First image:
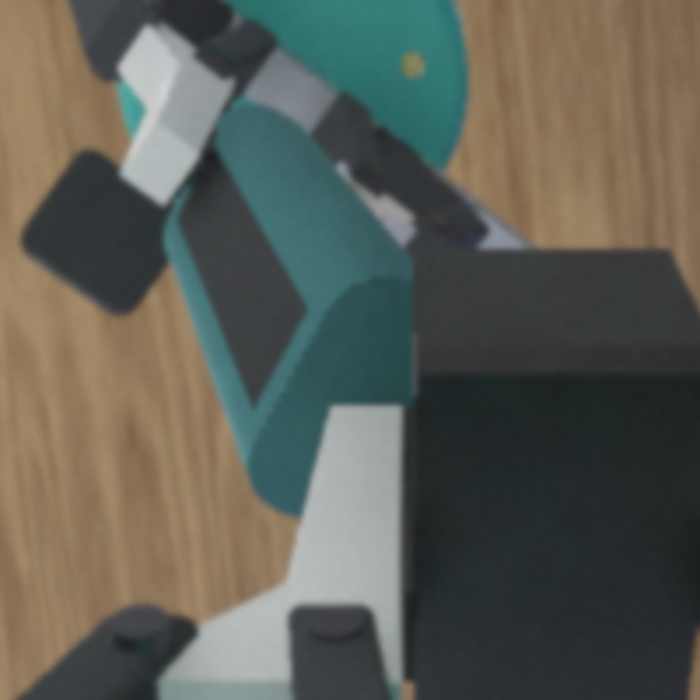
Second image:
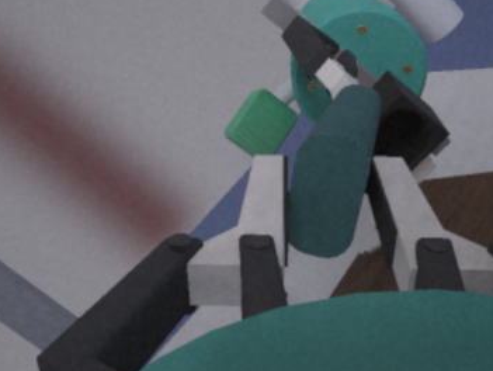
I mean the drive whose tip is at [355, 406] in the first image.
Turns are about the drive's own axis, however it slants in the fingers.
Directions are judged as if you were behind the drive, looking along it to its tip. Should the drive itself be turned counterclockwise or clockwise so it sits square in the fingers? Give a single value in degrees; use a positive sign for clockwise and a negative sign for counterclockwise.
-9

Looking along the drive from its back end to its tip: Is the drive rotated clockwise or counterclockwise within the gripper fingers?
clockwise

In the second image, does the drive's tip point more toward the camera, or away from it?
away
